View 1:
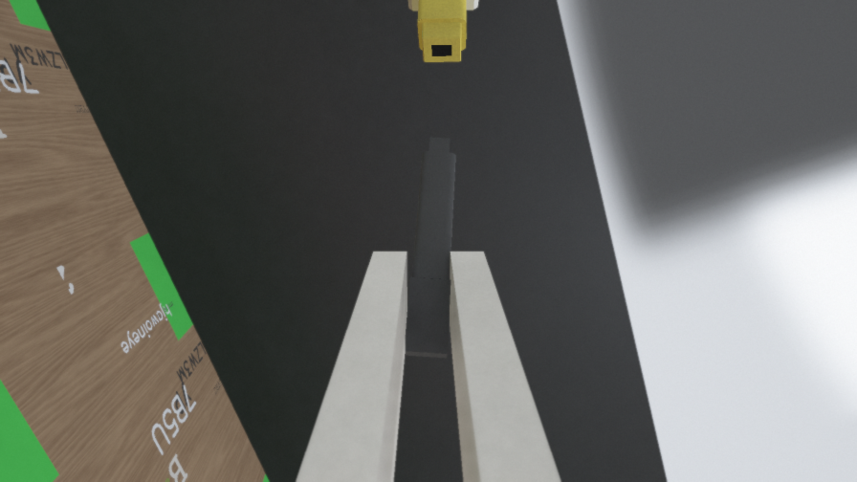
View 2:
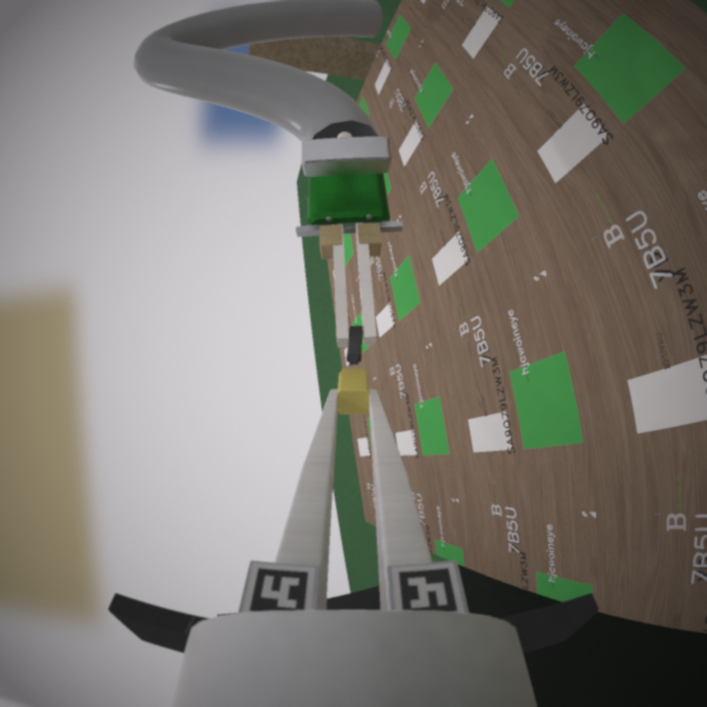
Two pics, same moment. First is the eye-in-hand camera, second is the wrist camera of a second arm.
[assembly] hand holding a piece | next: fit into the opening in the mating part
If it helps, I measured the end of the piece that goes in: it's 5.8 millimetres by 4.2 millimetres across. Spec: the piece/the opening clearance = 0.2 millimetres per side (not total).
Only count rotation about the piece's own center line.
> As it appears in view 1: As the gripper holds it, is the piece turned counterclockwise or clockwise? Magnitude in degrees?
0°
